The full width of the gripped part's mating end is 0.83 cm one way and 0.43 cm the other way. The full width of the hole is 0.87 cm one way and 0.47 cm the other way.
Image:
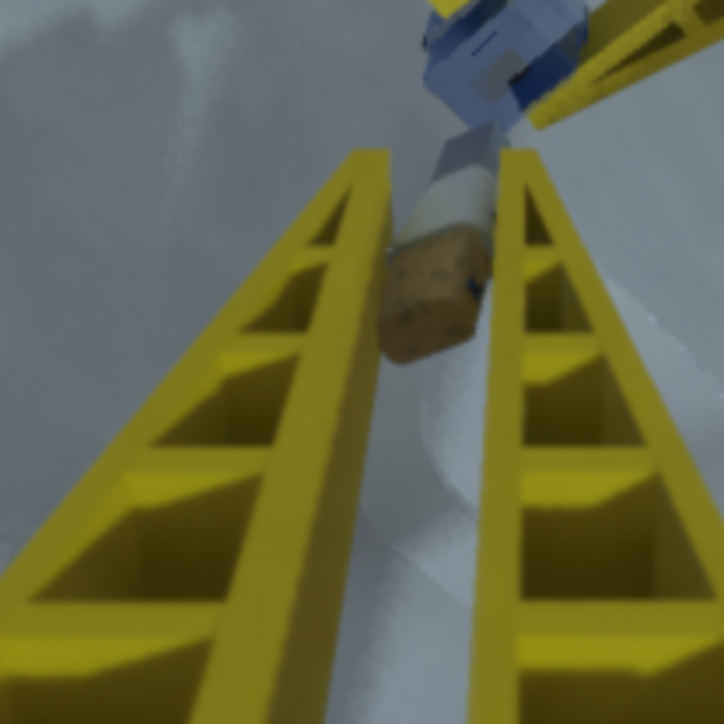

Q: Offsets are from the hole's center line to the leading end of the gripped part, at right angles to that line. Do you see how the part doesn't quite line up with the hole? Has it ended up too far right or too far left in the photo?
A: It's ended up too far left.
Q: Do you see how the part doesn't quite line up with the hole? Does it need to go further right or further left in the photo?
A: It needs to go further right.
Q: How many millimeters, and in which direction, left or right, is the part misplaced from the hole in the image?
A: 2 mm, left
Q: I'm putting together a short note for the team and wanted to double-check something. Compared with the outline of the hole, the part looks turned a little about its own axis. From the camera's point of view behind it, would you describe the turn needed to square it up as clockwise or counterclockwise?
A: Counterclockwise
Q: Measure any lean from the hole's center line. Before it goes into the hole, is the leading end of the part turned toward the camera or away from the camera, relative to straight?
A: toward
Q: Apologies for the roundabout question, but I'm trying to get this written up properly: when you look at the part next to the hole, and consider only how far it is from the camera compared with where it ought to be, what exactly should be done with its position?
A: Move it closer to the camera
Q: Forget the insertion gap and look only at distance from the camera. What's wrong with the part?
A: Too far from the camera.
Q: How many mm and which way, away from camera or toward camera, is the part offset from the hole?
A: 4 mm away from the camera.
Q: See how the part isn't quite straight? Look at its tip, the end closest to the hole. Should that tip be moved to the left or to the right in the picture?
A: Left
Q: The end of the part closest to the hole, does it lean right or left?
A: It leans right.
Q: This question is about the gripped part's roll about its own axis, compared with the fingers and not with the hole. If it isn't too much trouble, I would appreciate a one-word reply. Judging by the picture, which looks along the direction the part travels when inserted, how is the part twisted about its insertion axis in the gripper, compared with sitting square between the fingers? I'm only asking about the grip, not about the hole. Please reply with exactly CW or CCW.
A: CCW
